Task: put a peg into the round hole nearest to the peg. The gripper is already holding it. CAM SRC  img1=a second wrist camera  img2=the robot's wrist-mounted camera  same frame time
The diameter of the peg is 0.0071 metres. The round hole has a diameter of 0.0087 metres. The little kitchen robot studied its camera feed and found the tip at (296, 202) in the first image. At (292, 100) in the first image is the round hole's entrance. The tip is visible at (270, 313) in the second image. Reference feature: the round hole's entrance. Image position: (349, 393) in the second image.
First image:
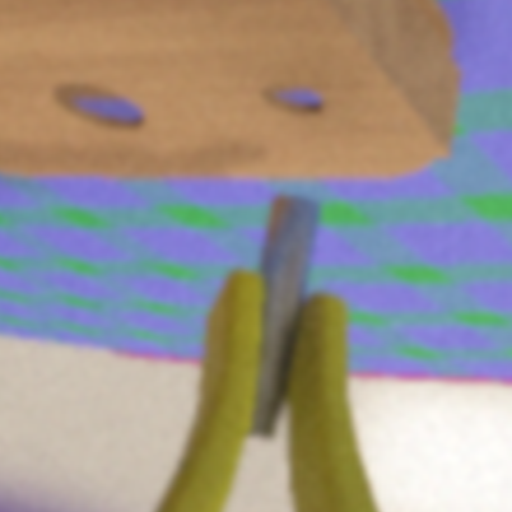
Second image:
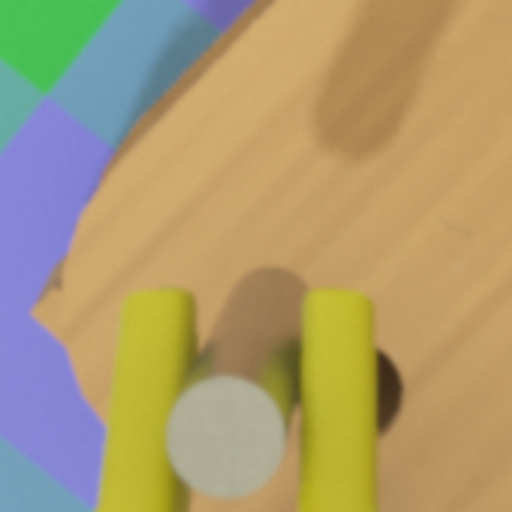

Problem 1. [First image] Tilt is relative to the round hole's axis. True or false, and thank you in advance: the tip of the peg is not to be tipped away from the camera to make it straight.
False
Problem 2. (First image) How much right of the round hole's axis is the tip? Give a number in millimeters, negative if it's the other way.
3.7
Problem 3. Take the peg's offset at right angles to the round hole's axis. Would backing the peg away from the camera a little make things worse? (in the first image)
Yes
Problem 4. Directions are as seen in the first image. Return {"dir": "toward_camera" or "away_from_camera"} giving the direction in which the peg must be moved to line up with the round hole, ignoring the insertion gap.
{"dir": "toward_camera"}
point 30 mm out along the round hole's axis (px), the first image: (242, 315)
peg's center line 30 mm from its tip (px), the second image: (231, 422)
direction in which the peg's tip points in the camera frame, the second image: [0.04, 0.06, 1.00]
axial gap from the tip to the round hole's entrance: 10.2 mm
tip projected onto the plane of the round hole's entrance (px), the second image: (275, 276)
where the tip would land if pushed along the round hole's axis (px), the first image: (311, 136)
